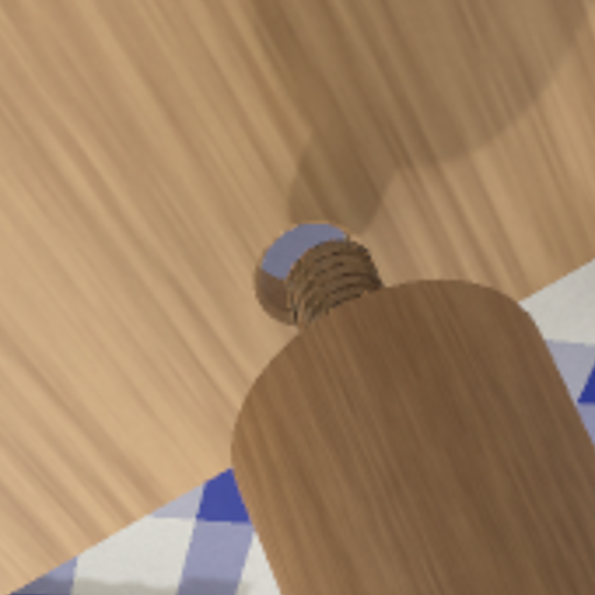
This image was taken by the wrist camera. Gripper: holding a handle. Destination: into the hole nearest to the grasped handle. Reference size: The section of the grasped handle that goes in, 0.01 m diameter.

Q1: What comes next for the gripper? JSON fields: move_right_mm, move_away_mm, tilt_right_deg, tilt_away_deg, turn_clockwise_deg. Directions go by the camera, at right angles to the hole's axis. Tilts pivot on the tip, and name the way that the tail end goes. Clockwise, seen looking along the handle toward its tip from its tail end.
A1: {"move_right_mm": -1.6, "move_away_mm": 2.3, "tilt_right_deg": -3, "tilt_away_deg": -7, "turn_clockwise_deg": 0}
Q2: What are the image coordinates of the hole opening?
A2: x=311, y=275
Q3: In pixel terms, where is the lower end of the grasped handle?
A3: x=328, y=278
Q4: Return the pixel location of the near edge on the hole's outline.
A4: x=296, y=232
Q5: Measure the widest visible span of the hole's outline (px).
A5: 103 px
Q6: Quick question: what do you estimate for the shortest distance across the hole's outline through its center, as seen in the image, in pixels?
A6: 87 px
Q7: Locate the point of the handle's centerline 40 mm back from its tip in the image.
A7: x=453, y=564
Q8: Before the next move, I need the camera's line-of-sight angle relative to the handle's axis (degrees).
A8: 43 degrees
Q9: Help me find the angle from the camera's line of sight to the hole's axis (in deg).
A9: 36 degrees
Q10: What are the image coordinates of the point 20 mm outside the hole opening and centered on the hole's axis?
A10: x=350, y=394
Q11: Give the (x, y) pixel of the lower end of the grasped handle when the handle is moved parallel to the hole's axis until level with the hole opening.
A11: x=318, y=251
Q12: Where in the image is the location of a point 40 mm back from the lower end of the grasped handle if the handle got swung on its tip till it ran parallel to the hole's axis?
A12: x=418, y=541
